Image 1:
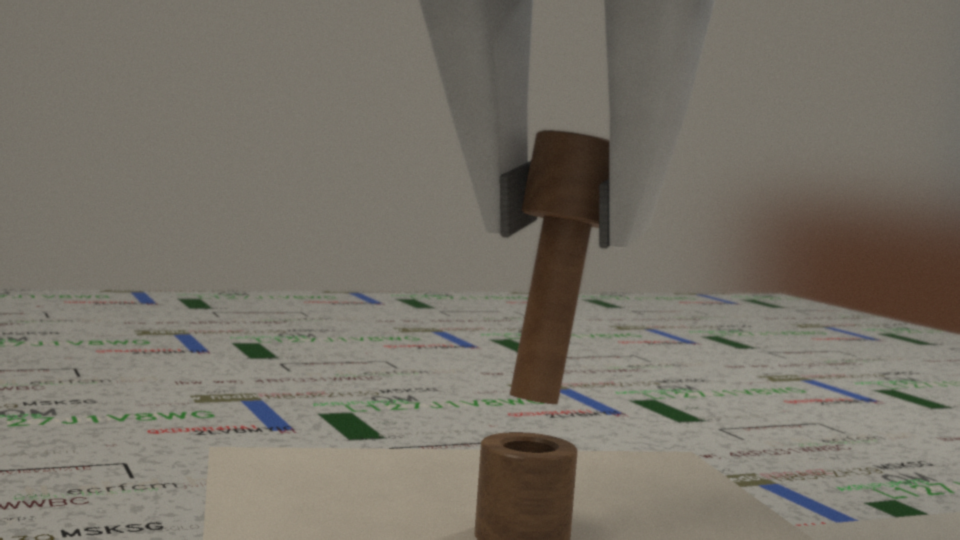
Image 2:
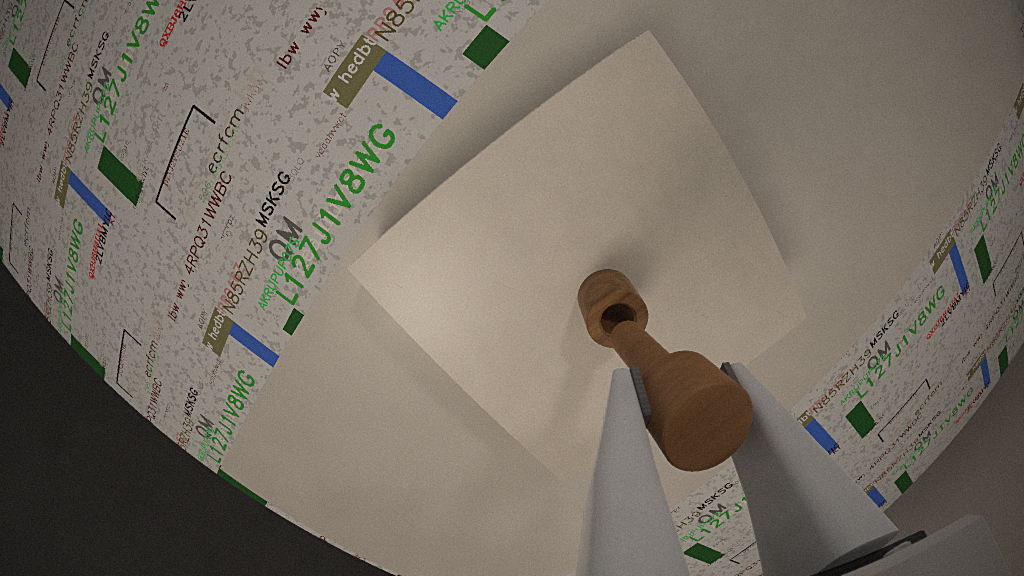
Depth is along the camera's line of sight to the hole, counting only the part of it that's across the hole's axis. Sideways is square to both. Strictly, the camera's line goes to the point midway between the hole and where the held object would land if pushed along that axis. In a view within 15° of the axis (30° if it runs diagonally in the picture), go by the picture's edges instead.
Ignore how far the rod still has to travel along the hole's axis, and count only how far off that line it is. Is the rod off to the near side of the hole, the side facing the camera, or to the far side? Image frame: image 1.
near

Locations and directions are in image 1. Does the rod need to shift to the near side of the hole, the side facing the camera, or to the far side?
far

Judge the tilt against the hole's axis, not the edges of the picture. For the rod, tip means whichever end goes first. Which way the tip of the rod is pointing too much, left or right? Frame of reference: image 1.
It points too much to the left.

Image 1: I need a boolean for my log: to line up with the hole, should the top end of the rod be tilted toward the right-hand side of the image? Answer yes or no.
no

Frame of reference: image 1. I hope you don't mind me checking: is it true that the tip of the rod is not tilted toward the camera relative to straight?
No

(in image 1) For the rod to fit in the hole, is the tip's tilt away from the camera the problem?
No
